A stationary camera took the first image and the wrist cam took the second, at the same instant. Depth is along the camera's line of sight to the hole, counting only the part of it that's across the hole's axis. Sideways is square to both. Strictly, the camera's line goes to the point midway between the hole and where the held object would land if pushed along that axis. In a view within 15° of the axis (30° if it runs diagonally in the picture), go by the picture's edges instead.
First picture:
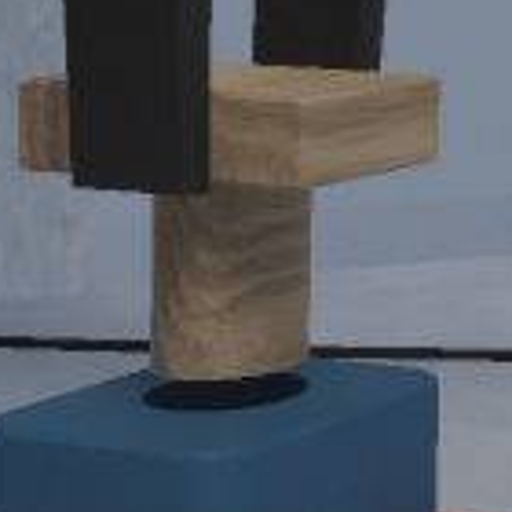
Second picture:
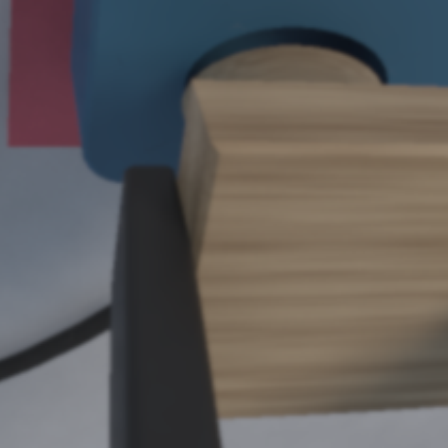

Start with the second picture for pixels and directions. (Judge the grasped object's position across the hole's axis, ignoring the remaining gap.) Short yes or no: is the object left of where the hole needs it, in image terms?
Yes
